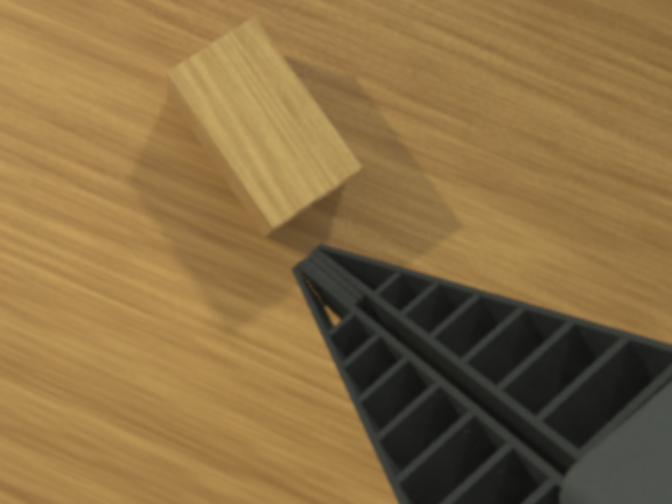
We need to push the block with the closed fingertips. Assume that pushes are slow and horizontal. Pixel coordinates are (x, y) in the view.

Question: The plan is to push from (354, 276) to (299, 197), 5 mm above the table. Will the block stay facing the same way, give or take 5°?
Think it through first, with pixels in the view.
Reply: In the view, it goes mostly up.
The center of mass is at (259, 129). Projected to the push's height, it's at (256, 136).
The push's line passes through the center of mass.
Pushing up, through the center of mass, slides it with almost no turn.
Answer: Yes.
